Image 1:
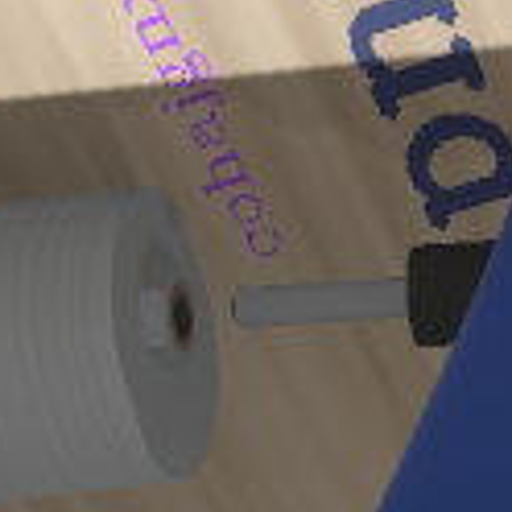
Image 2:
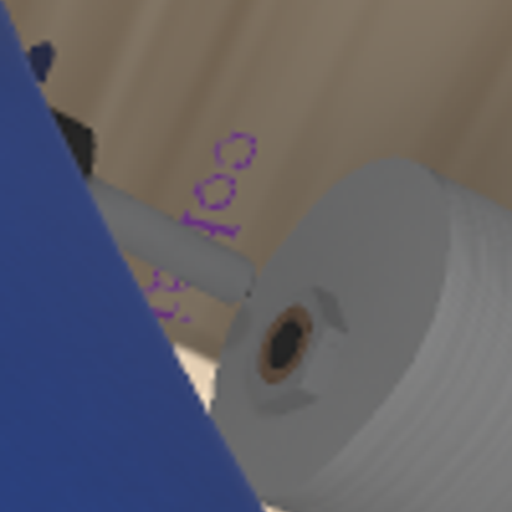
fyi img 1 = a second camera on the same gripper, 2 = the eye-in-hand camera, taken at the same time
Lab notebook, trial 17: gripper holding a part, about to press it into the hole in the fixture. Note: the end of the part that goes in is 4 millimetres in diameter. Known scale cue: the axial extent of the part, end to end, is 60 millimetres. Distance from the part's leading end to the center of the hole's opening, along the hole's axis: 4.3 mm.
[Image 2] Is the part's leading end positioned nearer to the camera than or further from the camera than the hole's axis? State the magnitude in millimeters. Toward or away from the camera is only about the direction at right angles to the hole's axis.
further, 2.0 mm

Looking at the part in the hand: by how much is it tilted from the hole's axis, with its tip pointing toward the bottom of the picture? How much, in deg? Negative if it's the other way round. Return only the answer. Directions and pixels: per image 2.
2

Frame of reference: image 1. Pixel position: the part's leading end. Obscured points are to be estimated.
(235, 308)

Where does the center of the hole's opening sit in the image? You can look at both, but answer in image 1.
(181, 316)

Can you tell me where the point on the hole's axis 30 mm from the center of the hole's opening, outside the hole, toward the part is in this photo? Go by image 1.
(488, 282)

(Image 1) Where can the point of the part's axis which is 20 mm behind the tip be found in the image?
(436, 294)

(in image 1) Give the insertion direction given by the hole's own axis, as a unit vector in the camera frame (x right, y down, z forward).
[-0.99, 0.11, 0.05]

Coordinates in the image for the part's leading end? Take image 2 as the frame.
(244, 284)

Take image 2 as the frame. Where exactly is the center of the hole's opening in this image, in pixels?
(284, 344)

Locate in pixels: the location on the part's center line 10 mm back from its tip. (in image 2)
(141, 230)

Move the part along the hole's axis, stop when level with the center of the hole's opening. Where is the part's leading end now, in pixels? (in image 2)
(288, 306)

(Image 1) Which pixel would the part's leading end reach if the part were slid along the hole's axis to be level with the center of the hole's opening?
(193, 312)

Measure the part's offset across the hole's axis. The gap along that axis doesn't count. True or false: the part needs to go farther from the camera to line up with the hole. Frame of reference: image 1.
False
